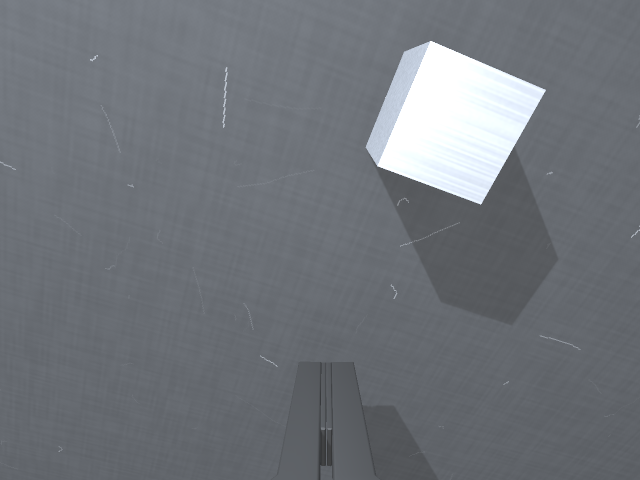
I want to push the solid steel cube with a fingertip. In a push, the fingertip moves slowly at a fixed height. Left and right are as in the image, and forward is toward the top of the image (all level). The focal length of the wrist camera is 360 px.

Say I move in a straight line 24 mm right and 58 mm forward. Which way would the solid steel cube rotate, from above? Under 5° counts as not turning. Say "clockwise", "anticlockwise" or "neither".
anticlockwise
